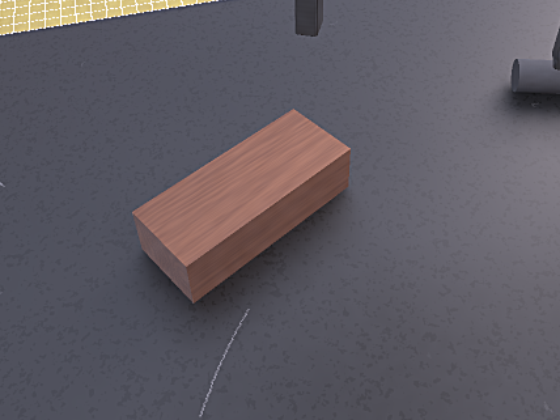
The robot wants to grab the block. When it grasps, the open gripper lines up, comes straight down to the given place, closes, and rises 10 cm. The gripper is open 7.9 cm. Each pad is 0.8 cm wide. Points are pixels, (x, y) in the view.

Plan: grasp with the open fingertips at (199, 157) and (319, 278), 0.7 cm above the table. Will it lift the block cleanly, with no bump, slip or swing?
Yes.
